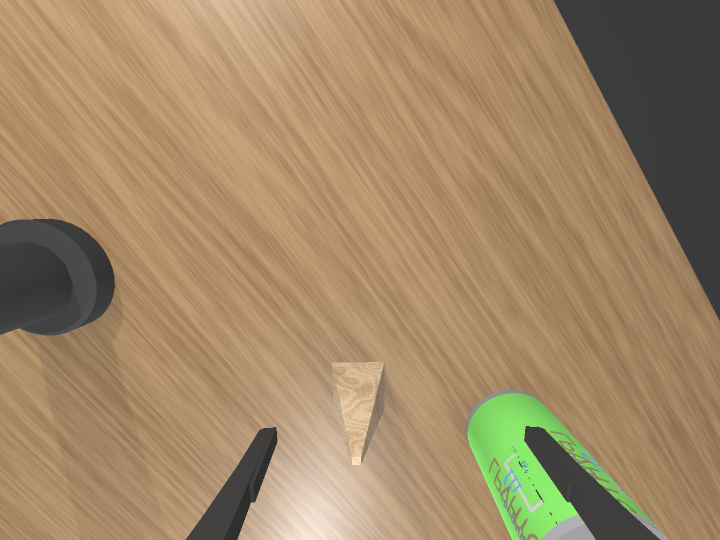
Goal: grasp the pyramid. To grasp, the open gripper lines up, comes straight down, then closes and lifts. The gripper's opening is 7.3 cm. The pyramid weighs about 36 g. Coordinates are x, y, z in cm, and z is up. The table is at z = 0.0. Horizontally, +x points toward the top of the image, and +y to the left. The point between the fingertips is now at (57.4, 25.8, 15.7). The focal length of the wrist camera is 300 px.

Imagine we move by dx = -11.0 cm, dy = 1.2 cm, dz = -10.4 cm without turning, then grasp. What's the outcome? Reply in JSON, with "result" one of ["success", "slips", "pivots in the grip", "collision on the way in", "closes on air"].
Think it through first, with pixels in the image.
Open fingertips: (309, 462) and (412, 461)
Their height above the table: 5.4 cm
Way in: clear.
Between the pads: nothing. They close 1.4 cm to the side of it.
Answer: {"result": "closes on air"}

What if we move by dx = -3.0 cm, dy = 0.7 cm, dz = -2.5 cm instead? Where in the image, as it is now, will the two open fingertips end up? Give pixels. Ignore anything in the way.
(282, 452) and (465, 451)

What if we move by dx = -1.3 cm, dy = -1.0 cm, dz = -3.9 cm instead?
(326, 395) and (496, 394)

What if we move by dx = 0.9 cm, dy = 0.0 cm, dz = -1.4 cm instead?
(287, 379) and (504, 378)

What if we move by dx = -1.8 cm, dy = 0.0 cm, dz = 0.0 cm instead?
(280, 483) and (518, 482)

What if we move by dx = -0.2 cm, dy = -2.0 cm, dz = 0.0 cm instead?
(346, 440) and (593, 439)

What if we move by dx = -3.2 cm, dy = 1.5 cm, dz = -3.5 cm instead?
(268, 439) and (438, 438)

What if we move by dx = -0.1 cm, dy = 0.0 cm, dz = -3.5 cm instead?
(301, 374) and (479, 372)

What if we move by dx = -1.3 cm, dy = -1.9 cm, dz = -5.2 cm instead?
(349, 378) and (504, 377)
